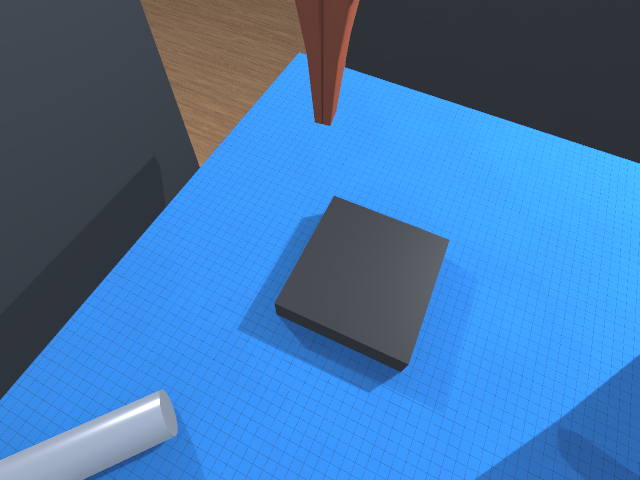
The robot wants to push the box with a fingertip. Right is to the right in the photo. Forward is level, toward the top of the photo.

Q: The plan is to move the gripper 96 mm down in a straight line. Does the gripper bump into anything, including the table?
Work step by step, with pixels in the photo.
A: Path of the gripper's tip: (325, 117) to (320, 204)
Height above the table: 155 mm to 58 mm
Nothing is in the way.
Answer: No
